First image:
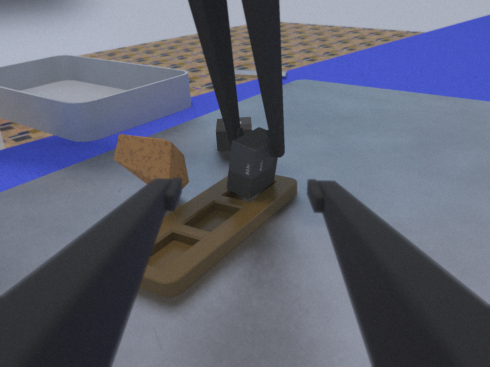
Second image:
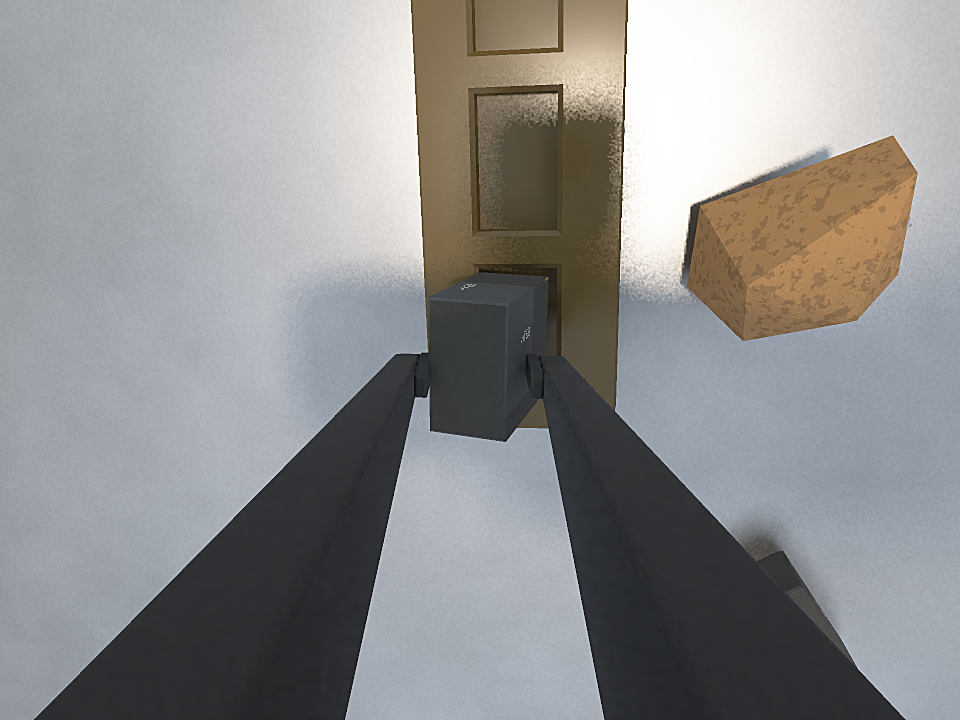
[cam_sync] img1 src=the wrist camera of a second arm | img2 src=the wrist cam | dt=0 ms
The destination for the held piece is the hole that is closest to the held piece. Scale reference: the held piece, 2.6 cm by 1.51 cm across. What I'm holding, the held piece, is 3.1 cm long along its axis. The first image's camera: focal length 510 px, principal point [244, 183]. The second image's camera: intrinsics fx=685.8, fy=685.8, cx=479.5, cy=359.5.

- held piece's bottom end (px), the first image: [250, 185]
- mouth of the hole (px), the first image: [249, 188]
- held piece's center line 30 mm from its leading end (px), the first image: [257, 138]
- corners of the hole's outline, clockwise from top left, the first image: [223, 194], [250, 176], [274, 181], [249, 200]
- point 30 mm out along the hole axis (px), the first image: [246, 138]
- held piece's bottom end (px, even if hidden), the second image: [513, 332]
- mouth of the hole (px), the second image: [517, 331]
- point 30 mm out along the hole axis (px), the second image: [506, 370]
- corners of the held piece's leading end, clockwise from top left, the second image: [483, 274], [547, 278], [542, 389], [482, 382]
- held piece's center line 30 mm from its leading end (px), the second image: [467, 370]
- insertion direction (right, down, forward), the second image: [0.12, -0.28, 0.95]
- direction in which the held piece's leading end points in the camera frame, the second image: [0.32, -0.27, 0.91]
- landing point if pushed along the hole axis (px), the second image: [514, 330]
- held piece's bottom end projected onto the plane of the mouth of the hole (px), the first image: [250, 188]

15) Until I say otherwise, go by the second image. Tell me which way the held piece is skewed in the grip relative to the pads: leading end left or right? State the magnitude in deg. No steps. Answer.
right, 18.7 degrees

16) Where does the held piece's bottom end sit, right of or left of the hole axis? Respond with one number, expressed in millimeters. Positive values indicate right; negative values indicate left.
-0.9

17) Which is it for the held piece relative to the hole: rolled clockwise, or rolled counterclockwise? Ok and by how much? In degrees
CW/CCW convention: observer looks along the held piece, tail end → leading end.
clockwise, 2.2 degrees

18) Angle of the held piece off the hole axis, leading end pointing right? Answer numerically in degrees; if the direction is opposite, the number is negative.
11.6

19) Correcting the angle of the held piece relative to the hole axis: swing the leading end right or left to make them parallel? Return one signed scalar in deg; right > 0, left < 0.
-11.6

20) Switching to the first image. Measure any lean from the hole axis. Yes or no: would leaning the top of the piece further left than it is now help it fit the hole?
yes

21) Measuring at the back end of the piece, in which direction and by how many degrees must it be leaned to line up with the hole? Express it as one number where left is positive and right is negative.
+9.5°
